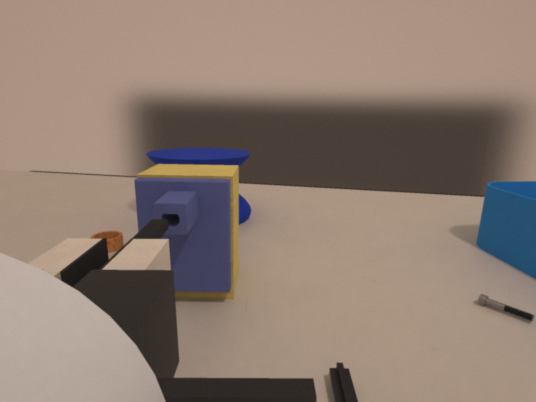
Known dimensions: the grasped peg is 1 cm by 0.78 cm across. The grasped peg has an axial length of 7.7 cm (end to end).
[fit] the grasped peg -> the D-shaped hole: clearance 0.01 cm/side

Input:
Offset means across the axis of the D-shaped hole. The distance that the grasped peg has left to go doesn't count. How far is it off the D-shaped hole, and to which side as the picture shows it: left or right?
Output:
3 mm to the left
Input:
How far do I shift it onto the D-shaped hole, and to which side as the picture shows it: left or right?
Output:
3 mm to the right
